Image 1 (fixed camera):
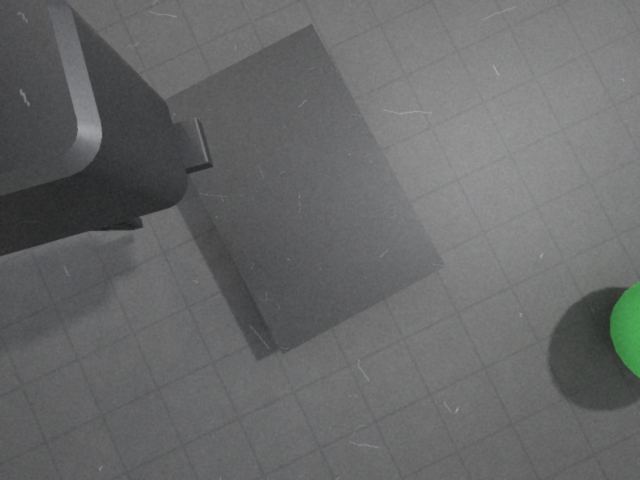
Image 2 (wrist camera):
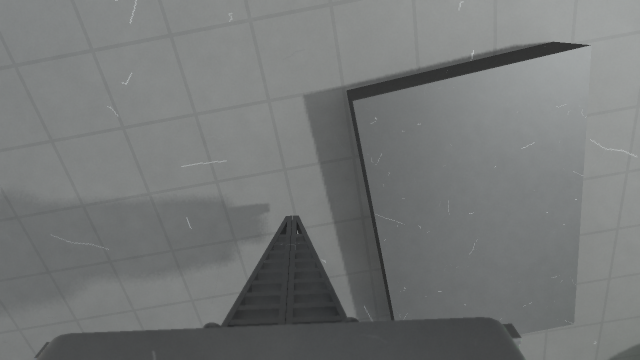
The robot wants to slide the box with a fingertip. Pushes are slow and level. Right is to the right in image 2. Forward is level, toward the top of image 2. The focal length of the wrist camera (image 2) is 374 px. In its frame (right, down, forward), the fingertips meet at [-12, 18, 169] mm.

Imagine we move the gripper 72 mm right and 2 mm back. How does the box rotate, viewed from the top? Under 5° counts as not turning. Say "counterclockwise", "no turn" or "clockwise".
no turn

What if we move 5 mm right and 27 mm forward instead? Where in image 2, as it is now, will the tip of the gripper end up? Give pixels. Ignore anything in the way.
[302, 163]

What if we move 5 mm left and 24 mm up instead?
[278, 250]

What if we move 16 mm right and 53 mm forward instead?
[327, 102]
